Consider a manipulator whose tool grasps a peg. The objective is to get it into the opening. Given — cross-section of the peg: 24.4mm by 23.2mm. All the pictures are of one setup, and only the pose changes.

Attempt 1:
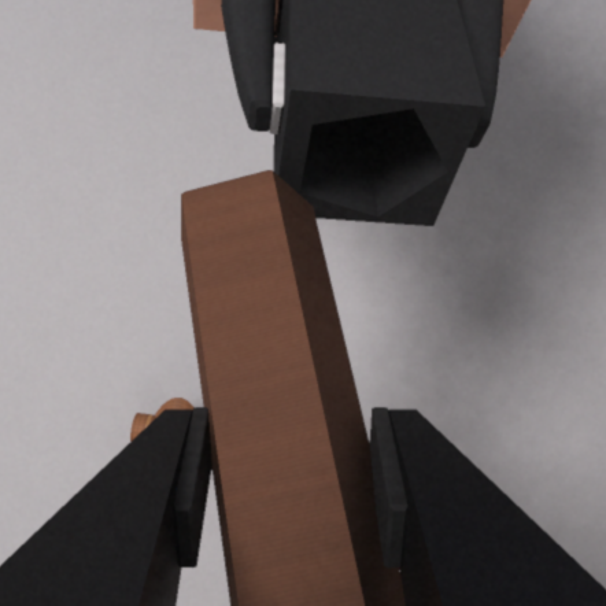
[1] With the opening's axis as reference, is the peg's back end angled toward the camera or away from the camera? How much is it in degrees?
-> 11° away
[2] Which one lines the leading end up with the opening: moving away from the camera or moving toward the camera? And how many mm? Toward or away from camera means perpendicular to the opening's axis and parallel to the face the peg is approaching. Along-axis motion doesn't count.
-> 7 mm toward
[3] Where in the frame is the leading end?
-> (240, 208)

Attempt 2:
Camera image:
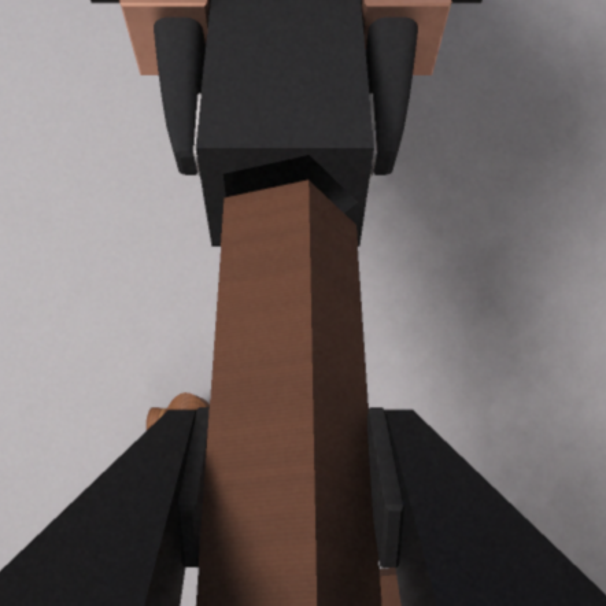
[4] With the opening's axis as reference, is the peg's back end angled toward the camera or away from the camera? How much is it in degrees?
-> 0°
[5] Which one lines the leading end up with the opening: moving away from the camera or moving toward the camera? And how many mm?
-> 0 mm
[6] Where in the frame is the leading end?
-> (285, 221)

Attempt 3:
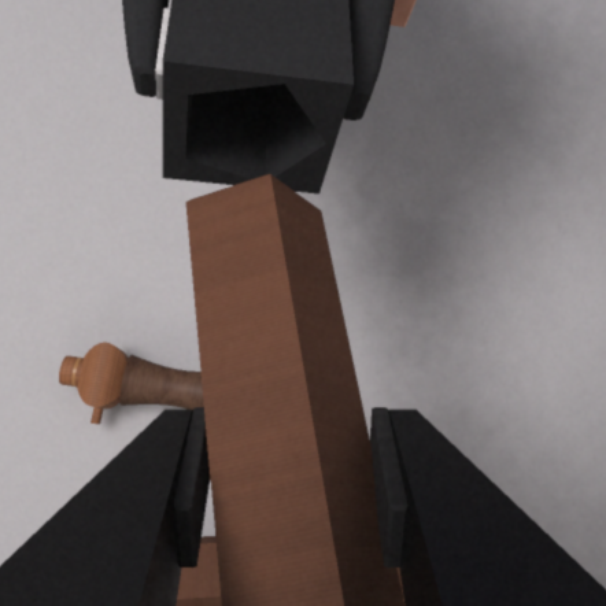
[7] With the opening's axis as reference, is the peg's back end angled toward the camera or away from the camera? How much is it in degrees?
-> 1° away
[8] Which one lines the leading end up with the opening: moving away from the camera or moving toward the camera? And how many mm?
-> 10 mm toward
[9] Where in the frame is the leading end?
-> (249, 215)

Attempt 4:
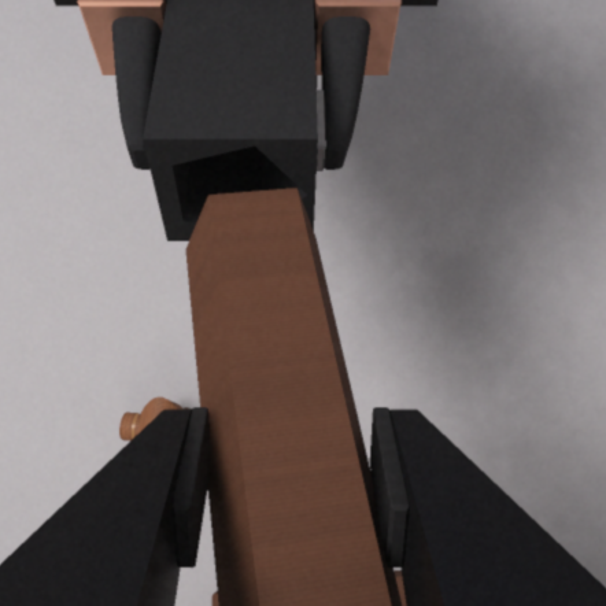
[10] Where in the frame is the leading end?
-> (251, 226)

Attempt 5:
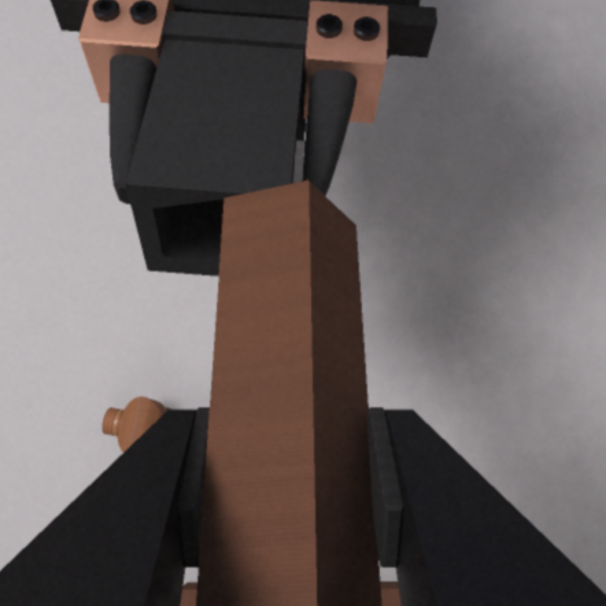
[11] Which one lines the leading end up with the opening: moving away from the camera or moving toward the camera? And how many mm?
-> 13 mm away
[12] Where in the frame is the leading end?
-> (285, 221)

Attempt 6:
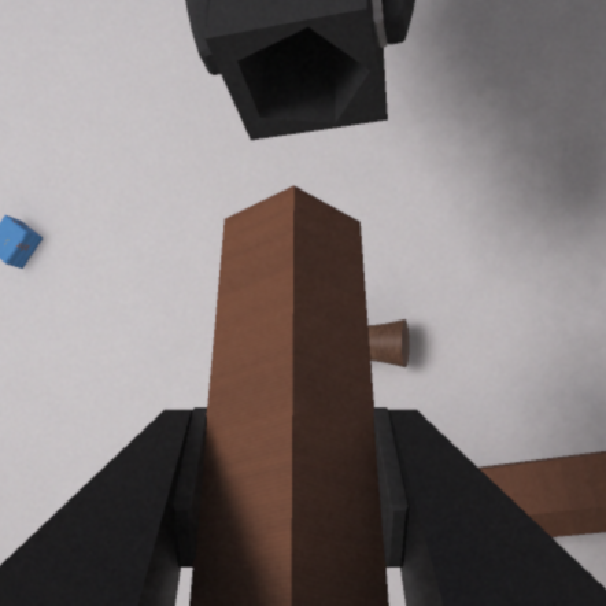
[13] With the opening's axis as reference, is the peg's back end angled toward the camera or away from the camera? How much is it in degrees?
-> 7° toward
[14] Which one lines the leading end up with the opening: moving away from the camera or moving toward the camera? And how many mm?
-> 9 mm toward
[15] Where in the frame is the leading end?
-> (292, 231)

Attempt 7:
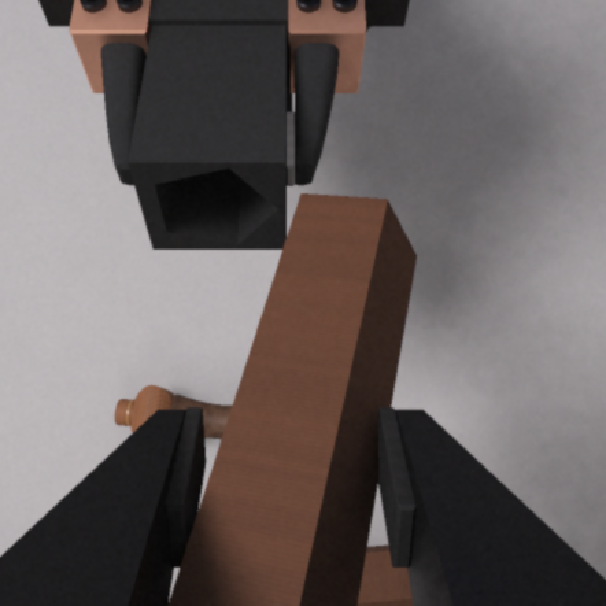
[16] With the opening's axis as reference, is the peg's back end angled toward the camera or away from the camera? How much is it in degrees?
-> 3° toward
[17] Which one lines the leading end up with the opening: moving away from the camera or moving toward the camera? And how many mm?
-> 12 mm away
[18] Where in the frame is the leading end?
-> (349, 232)

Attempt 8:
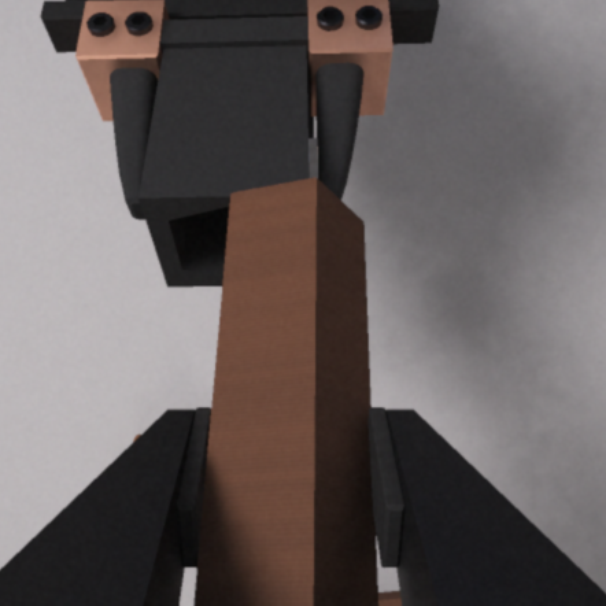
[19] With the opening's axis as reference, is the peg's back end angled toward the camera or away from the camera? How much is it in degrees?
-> 3° away
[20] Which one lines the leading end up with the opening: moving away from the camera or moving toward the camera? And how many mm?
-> 10 mm away
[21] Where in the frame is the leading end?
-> (292, 216)
